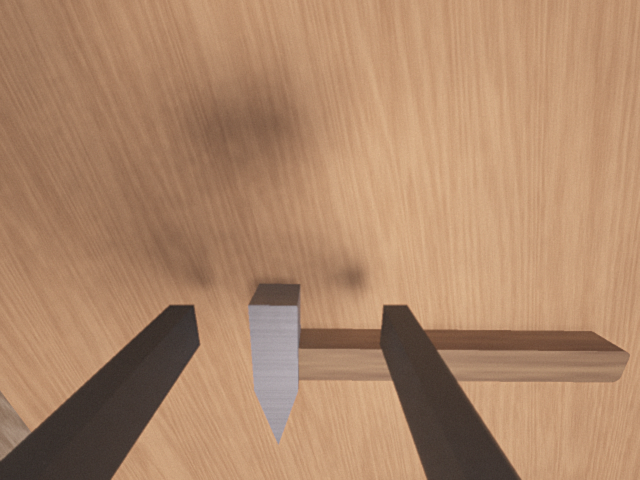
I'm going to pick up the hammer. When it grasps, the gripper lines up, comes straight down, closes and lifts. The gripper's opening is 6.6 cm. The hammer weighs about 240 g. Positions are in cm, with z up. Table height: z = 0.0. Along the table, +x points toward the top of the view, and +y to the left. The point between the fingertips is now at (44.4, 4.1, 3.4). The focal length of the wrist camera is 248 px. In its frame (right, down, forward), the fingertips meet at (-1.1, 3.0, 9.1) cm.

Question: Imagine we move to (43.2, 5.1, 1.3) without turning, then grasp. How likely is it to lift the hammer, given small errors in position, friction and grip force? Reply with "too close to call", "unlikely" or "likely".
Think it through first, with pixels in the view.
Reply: Open fingertips: (202, 317) and (346, 317)
Their height above the table: 1.3 cm
Way in: clear.
The fingers overlap it by 0.7 cm from their tips.
Width at the pads: 2.0 cm
Once gripped, the pads press on it head-on.
Weight: about 240 g
Center of mass: (299, 352), 2.4 cm horizontally from the middle of where it's gripped
The pads can hold that.
Answer: likely

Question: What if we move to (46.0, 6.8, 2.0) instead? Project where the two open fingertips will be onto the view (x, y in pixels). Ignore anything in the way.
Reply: (142, 267) and (308, 267)

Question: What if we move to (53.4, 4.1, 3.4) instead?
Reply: (153, 24) and (403, 27)

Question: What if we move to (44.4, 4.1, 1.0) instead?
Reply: (223, 291) and (367, 291)

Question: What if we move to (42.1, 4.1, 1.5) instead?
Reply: (225, 340) and (366, 340)

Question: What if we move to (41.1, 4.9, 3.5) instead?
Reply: (191, 395) and (357, 394)

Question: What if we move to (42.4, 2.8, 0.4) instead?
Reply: (259, 320) and (390, 320)
